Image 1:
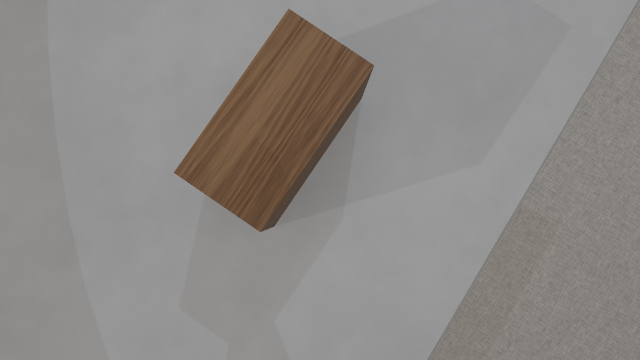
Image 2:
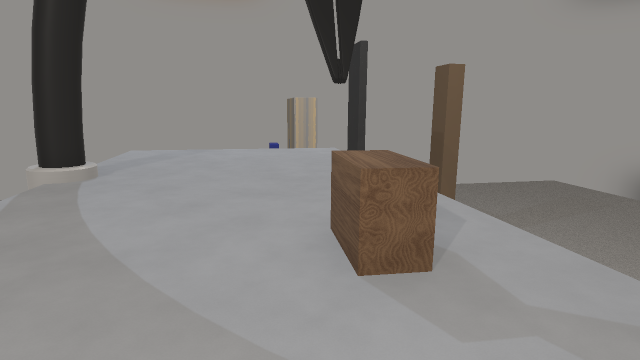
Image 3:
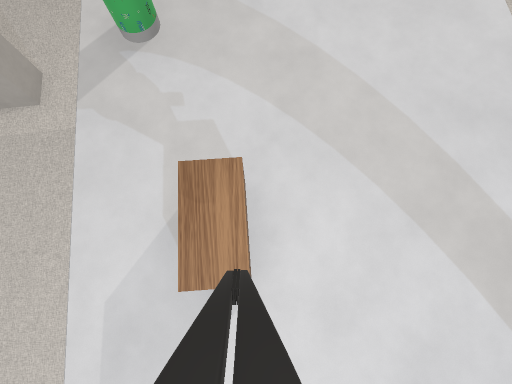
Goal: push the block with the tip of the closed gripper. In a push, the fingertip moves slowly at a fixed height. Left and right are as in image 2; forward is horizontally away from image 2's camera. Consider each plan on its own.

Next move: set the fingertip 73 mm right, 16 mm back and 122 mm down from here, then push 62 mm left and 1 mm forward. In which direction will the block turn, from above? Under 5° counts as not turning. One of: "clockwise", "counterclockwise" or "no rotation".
counterclockwise

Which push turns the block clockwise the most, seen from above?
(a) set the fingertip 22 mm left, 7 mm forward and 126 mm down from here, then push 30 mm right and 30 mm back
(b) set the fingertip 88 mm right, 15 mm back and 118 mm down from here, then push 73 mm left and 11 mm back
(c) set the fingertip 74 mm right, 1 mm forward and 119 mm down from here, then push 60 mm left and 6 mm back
(a)

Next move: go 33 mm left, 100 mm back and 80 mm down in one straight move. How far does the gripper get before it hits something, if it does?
All the way
